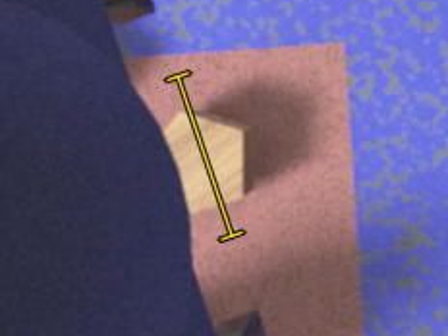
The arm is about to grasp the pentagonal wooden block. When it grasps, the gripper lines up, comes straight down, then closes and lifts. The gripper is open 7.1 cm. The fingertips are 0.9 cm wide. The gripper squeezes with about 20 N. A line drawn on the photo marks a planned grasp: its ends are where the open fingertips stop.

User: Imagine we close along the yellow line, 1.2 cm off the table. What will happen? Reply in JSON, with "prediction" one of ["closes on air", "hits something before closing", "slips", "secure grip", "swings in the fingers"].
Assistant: {"prediction": "secure grip"}
